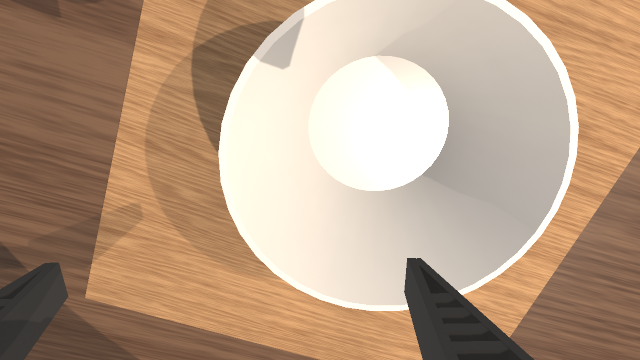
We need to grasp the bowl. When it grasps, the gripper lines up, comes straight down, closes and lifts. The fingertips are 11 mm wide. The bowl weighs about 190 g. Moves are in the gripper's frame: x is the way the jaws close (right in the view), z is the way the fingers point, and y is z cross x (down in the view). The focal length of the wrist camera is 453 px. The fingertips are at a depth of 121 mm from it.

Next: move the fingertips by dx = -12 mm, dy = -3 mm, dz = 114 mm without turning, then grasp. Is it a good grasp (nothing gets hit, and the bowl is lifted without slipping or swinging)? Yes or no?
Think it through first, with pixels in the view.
Open fingertips: (153, 134) and (338, 133)
Their height above the table: 43 mm
Way in: clear.
The fingers overlap it by 25 mm from their tips.
Width at the pads: 19 mm
Once gripped, the pads press on it about 15° from head-on.
Weight: about 190 g
Center of mass: (385, 142), 73 mm horizontally from the middle of where it's gripped
That's more twist than the pads can resist.
Answer: No
